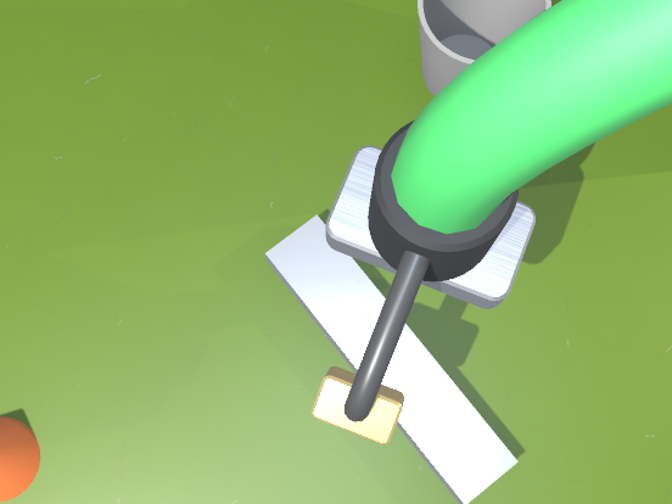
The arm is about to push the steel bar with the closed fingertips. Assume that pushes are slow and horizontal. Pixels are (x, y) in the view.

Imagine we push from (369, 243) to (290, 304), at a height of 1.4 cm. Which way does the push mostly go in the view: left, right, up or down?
left

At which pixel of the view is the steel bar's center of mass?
(387, 357)

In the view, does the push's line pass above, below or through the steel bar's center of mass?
Above it

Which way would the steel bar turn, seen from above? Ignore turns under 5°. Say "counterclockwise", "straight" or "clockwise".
counterclockwise
